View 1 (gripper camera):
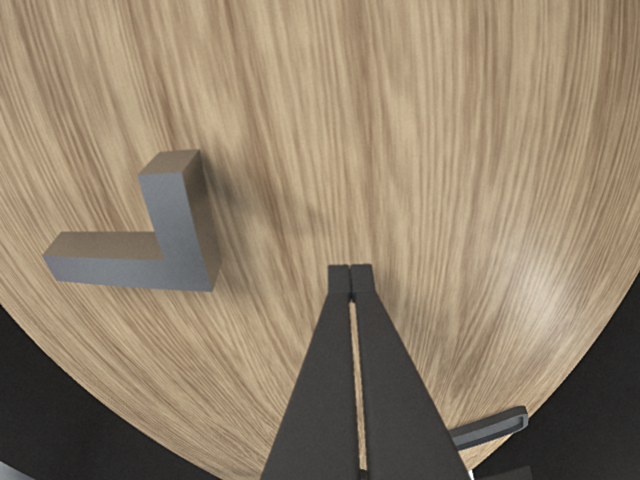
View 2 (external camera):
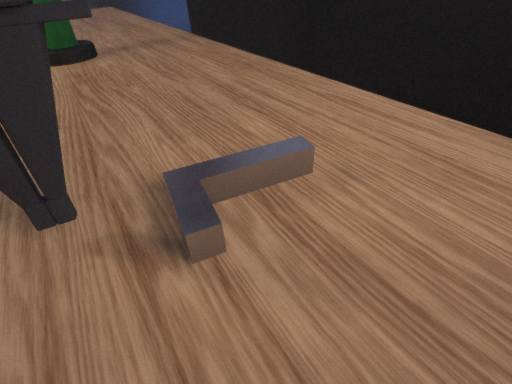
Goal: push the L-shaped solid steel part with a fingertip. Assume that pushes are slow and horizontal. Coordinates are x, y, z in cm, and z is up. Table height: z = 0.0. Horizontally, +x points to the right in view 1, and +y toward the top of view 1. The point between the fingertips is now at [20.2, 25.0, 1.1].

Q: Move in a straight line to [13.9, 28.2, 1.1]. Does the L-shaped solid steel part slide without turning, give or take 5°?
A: No
